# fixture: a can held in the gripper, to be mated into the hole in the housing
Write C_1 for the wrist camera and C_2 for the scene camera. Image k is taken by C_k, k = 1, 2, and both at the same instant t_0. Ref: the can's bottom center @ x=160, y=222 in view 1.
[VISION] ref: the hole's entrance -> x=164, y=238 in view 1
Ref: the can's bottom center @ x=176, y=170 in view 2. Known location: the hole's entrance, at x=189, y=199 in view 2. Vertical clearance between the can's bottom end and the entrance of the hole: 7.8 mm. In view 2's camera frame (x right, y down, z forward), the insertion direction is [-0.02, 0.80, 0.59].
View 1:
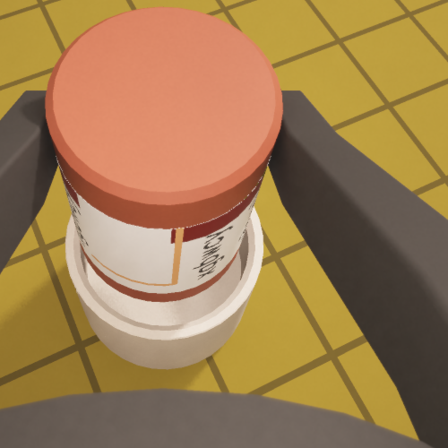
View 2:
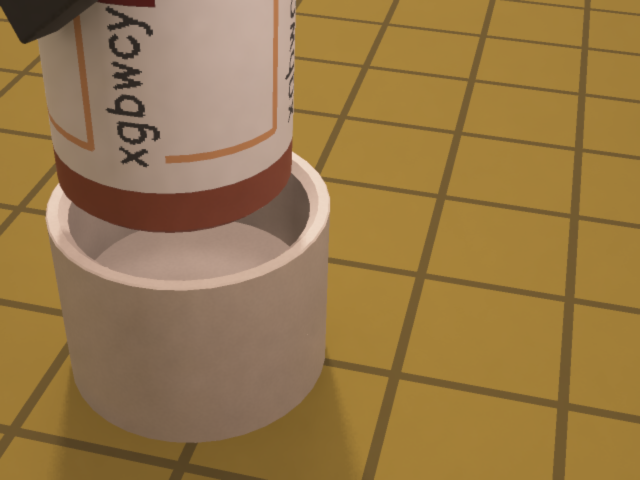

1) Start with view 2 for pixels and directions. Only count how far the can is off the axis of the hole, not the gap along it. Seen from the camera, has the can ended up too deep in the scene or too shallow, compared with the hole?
Too deep
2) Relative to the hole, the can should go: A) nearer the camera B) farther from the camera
A
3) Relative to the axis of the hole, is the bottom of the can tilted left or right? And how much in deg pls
0.9° left
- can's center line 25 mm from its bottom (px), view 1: x=161, y=189
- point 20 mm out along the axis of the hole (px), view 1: x=164, y=214
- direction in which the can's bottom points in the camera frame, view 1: [-0.02, 0.51, 0.86]
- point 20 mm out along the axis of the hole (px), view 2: x=184, y=126
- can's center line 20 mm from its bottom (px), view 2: x=172, y=94
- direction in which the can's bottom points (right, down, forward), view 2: [-0.04, 0.81, 0.59]
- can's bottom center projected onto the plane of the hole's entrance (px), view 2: x=178, y=198
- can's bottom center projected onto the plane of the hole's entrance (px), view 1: x=160, y=231
